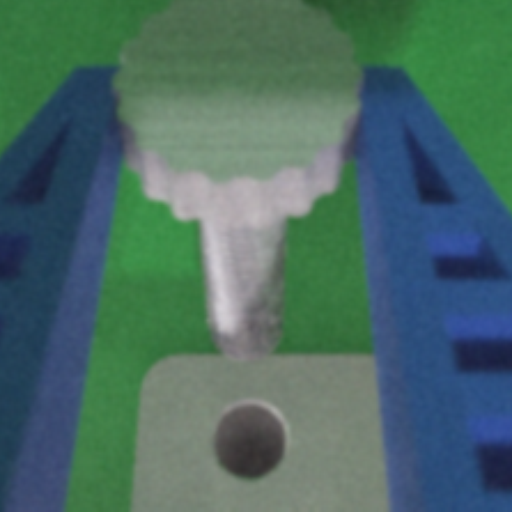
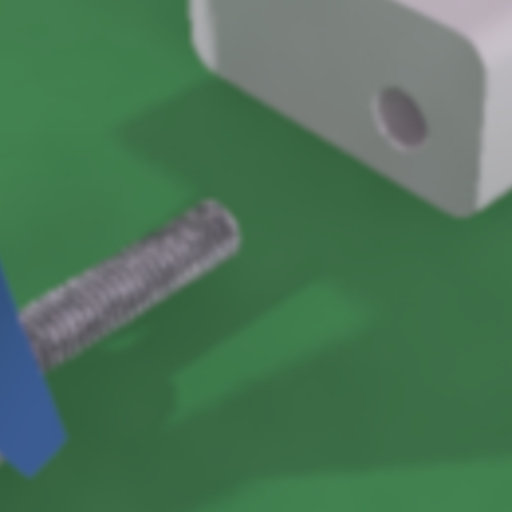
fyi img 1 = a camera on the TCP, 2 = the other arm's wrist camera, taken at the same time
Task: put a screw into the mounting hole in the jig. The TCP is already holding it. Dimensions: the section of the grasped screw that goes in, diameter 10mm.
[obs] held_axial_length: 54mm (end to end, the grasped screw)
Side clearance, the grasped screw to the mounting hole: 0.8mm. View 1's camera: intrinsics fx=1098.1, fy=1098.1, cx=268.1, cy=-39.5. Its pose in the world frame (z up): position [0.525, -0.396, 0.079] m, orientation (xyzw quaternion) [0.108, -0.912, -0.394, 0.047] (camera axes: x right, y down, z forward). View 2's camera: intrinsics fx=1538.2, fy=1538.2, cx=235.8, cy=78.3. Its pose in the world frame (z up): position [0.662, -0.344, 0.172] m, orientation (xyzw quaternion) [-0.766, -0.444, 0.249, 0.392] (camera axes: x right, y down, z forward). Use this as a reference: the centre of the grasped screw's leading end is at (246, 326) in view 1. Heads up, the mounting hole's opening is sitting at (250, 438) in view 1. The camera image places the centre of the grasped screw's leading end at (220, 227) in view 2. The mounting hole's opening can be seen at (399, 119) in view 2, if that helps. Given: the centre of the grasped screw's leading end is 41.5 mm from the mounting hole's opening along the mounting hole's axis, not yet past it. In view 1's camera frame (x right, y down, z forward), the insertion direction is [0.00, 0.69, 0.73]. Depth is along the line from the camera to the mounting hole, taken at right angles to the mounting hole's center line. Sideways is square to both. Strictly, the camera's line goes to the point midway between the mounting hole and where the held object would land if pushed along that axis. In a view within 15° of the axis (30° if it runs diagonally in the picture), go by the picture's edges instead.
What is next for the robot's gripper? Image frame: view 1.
It's lined up and straight, so slide it straight in.
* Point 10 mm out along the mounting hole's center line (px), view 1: (249, 414)
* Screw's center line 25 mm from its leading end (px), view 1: (243, 230)
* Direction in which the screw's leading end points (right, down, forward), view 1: [0.00, 0.69, 0.73]
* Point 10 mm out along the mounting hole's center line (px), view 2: (359, 144)
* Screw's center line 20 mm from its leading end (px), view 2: (121, 287)
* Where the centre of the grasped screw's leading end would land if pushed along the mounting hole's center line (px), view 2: (400, 117)
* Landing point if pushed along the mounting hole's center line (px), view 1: (249, 441)
